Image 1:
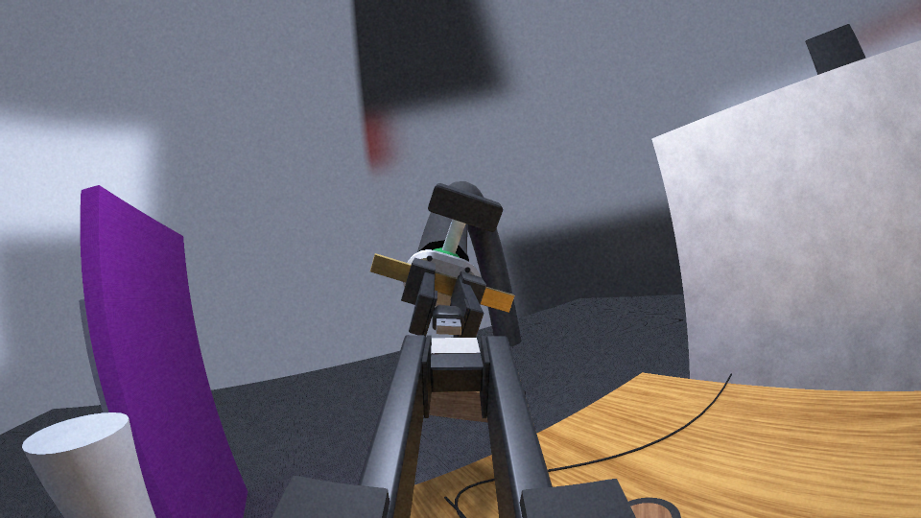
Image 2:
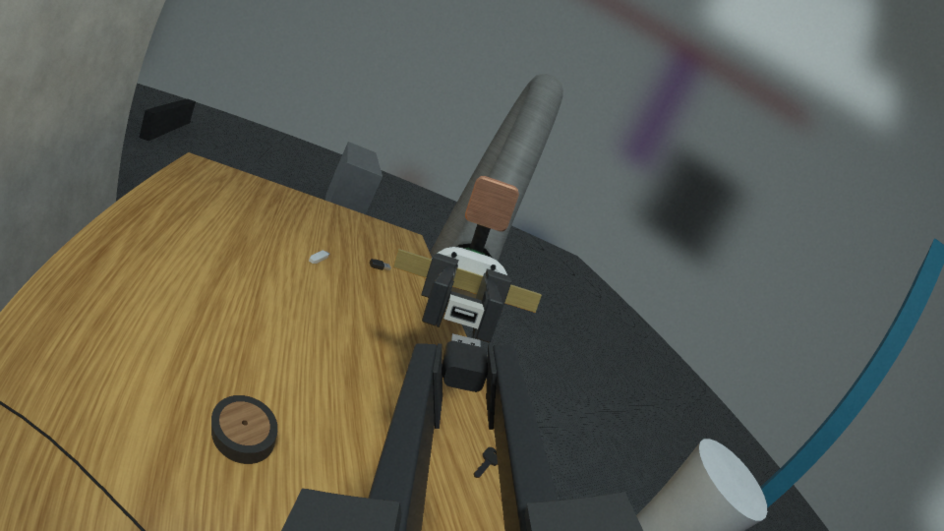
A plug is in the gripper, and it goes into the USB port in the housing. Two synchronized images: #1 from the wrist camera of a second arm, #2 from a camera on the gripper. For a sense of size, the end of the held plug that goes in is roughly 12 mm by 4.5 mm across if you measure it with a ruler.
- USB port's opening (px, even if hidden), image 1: (454, 349)
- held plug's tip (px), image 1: (448, 330)
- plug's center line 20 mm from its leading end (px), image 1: (447, 318)
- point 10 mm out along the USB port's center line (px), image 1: (453, 338)
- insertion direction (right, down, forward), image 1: [0.06, 0.21, -0.98]
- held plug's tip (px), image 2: (465, 341)
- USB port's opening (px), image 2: (463, 314)
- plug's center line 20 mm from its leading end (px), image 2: (464, 363)
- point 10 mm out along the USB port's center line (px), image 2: (464, 319)
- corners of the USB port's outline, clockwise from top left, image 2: (453, 306), (477, 313), (474, 322), (450, 315)
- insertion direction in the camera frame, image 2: [-0.04, -0.12, 0.99]
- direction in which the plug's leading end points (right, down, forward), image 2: [-0.01, -0.21, 0.98]
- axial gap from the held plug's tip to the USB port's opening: 28 mm
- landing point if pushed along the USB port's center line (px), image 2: (464, 323)
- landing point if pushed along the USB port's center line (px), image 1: (450, 358)

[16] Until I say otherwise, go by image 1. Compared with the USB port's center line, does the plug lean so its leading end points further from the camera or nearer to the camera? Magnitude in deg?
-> nearer, 6 degrees

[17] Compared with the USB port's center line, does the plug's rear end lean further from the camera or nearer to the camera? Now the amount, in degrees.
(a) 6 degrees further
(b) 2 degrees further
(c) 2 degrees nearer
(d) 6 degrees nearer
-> a

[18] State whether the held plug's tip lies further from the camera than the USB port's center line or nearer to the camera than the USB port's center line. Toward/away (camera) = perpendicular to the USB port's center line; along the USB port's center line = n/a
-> further

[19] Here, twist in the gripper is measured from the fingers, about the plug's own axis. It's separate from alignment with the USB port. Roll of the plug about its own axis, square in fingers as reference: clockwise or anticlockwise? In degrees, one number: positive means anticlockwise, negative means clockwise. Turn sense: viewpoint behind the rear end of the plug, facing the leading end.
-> -14

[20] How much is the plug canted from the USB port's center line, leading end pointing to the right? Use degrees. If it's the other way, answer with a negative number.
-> 1

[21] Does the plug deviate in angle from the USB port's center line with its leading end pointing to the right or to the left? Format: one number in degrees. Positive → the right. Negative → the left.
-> 1

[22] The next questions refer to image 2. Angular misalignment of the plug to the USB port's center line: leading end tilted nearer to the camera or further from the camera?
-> nearer
